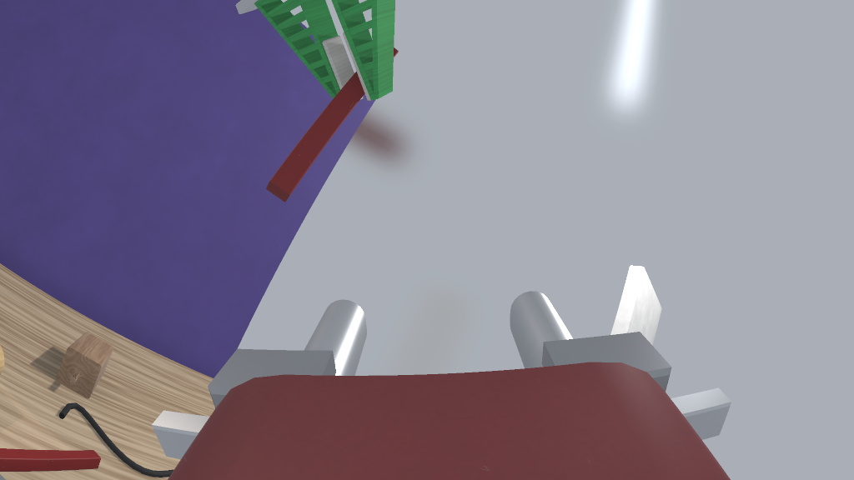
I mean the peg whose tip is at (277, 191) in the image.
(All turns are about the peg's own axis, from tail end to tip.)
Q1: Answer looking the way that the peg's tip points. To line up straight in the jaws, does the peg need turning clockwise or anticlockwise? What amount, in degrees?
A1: 27° anticlockwise

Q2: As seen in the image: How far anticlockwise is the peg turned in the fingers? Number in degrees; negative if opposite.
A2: 27

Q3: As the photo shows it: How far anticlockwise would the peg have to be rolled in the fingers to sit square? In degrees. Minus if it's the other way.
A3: -27
